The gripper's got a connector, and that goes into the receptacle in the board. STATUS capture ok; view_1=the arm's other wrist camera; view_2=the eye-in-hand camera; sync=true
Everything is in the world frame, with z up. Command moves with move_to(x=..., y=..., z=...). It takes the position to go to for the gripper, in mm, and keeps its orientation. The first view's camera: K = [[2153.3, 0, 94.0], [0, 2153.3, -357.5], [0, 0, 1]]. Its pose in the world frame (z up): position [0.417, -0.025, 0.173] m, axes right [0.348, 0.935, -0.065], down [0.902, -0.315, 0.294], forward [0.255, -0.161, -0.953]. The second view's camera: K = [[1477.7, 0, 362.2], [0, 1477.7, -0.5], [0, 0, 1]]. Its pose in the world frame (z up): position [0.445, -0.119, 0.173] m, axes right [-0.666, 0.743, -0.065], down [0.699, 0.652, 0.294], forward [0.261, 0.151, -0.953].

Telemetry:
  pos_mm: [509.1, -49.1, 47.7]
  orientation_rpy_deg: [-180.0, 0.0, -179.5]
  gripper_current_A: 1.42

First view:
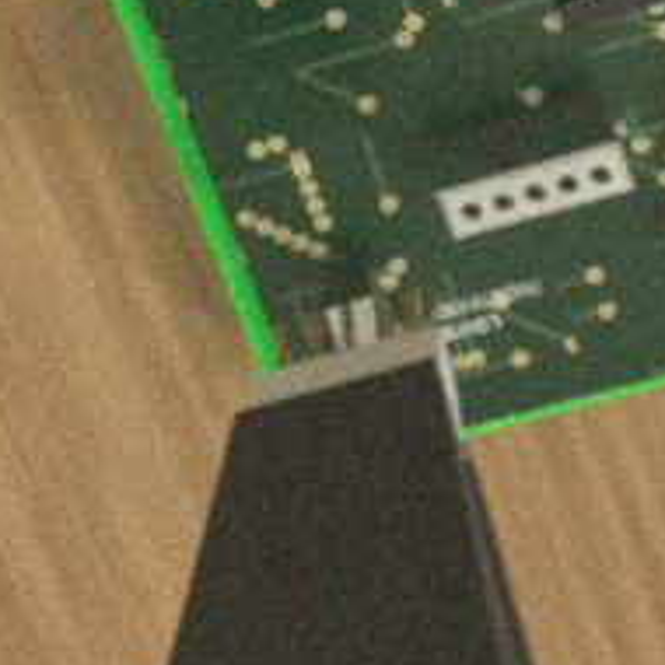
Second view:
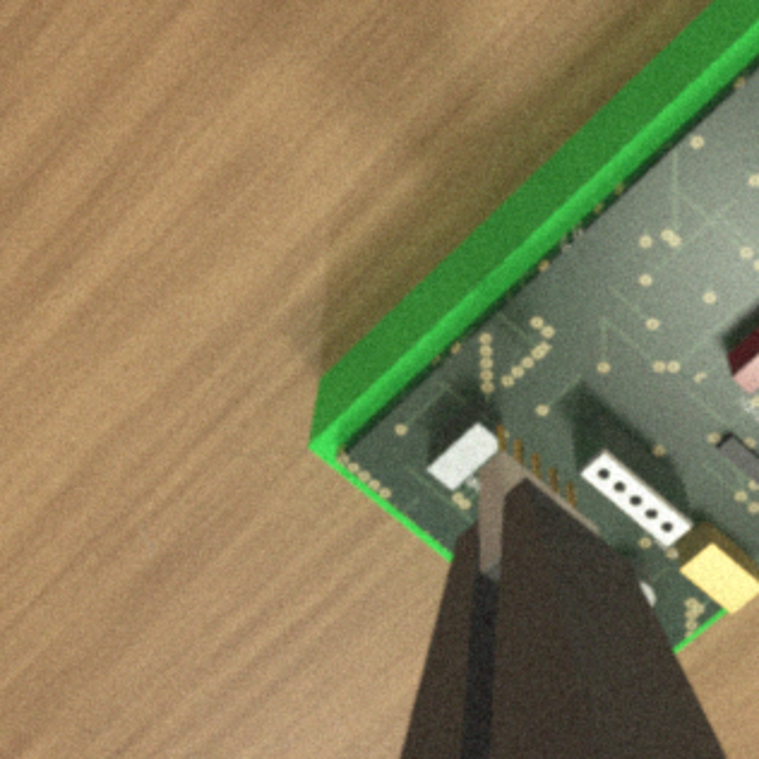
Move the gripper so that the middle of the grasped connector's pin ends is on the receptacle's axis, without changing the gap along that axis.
move_to(x=508.5, y=-33.5, z=47.7)
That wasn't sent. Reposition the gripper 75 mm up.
move_to(x=509.1, y=-49.1, z=122.7)
